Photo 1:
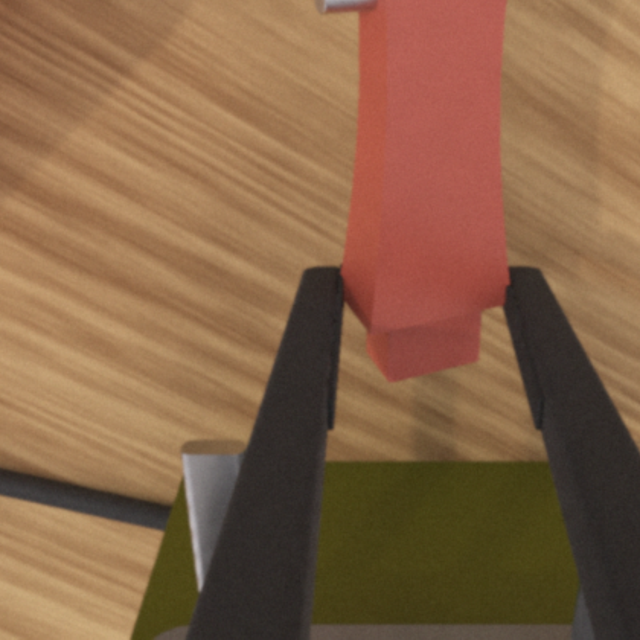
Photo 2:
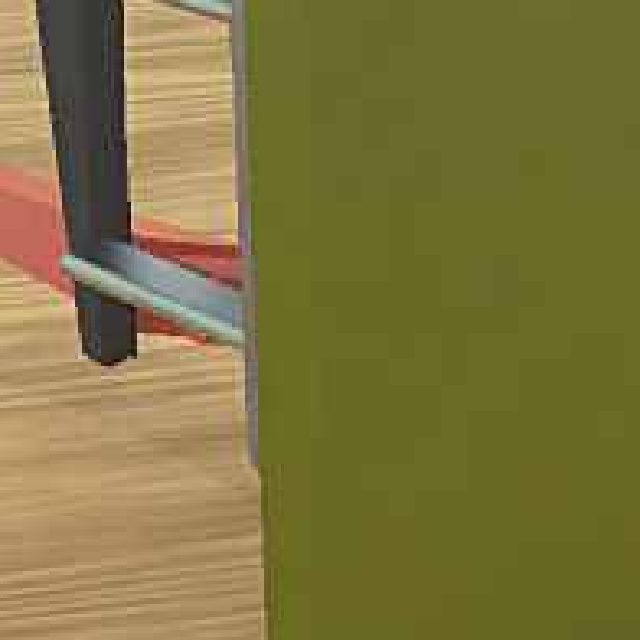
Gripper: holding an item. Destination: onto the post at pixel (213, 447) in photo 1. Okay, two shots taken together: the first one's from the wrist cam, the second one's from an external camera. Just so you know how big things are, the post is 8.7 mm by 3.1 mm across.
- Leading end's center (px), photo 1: (422, 356)
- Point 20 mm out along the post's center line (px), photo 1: (199, 317)
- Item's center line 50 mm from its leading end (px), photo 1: (430, 26)
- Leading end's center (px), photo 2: (248, 312)
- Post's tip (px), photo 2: (87, 256)
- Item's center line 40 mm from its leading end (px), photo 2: (49, 229)
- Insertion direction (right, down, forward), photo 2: [0.63, 0.23, -0.74]
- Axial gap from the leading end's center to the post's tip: 2.0 mm
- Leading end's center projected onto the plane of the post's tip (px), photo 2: (258, 317)
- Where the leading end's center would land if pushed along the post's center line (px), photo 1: (422, 367)
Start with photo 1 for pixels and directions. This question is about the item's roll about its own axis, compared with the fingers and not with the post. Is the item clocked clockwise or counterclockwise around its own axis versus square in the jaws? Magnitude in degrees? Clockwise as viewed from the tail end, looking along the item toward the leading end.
Counterclockwise, 22.7°
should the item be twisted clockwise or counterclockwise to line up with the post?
clockwise
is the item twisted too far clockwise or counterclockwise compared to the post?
counterclockwise
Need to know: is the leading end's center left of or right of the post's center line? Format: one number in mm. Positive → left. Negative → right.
-30.2
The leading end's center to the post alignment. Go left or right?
Left
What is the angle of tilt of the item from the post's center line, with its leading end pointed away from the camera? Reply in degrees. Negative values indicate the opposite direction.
0.0
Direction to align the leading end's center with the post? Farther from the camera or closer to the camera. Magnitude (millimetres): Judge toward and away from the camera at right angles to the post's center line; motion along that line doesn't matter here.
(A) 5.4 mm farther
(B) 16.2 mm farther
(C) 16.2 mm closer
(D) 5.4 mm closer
C
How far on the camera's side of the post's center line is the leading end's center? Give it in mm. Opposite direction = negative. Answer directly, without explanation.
-16.2
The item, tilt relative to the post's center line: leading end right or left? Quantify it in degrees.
0.0°
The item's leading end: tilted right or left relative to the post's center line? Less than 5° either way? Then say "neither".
neither
